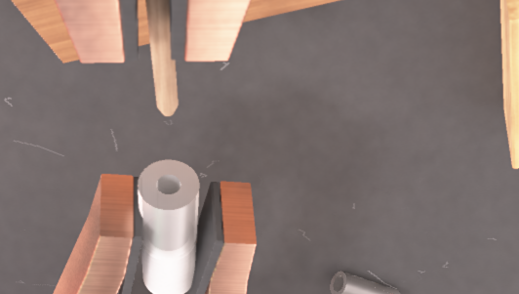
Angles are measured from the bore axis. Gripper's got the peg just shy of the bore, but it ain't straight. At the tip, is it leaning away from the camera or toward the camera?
Away

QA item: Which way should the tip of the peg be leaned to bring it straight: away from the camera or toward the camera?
The tip should be leaned 3.5° toward the camera.

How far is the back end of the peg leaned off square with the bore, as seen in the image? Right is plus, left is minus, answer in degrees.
-3.1°

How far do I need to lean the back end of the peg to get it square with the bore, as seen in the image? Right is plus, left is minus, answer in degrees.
3.1°

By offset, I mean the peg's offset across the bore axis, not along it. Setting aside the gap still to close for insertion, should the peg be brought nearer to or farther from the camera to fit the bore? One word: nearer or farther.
nearer

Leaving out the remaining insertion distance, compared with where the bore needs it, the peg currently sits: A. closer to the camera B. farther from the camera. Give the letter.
B
